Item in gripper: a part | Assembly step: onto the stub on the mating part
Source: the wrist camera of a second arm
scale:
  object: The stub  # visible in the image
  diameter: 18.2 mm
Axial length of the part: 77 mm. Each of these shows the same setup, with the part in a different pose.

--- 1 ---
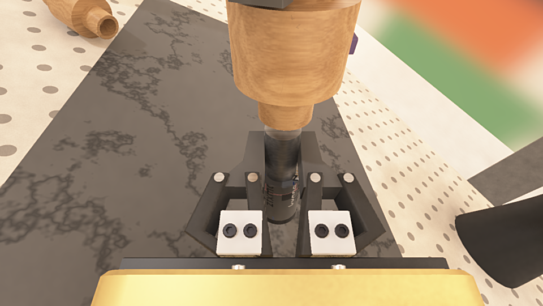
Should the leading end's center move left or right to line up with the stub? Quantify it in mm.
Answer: left, 0.5 mm
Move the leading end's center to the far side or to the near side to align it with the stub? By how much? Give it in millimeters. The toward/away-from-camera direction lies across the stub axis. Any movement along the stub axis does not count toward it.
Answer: near side, 1.6 mm

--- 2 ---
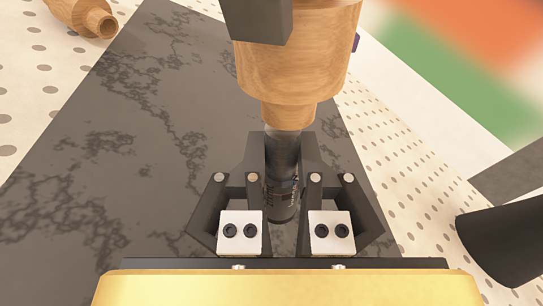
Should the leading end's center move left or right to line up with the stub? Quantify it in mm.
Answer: left, 1.9 mm
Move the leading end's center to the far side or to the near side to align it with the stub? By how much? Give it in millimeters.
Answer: near side, 1.7 mm

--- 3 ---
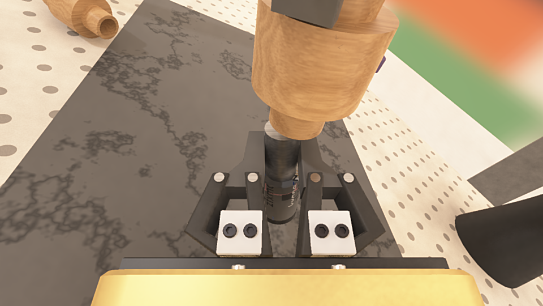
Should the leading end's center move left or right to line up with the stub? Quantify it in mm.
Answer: left, 5.8 mm
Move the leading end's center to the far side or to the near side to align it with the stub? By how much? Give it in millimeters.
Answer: far side, 1.8 mm

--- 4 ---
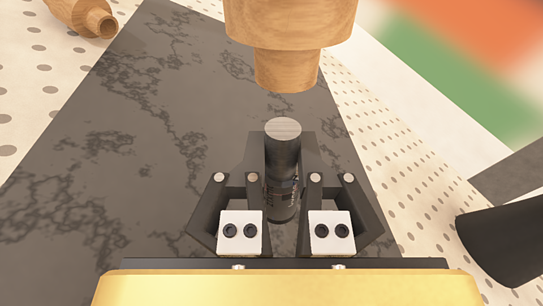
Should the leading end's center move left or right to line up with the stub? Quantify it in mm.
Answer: right, 0.1 mm
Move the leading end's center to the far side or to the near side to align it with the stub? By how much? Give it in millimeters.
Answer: near side, 0.1 mm
